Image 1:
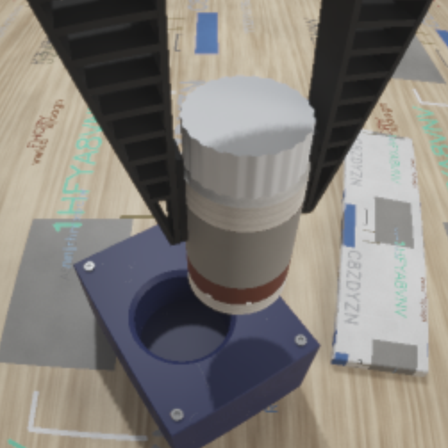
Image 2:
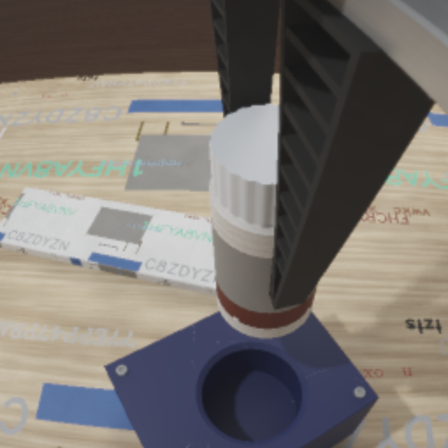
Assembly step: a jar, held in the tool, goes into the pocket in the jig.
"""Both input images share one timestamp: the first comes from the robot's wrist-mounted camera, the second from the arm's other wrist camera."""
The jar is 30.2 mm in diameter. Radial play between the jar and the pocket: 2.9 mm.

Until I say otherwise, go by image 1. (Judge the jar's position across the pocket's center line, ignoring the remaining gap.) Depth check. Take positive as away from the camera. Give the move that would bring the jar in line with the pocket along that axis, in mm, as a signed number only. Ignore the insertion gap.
+3.0
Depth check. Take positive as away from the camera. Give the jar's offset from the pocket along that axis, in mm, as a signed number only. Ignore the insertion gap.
-3.0
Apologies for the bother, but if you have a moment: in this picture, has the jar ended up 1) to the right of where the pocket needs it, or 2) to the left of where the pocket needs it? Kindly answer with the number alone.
1
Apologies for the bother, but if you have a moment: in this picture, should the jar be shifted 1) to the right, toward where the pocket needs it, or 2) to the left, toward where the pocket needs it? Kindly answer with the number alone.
2
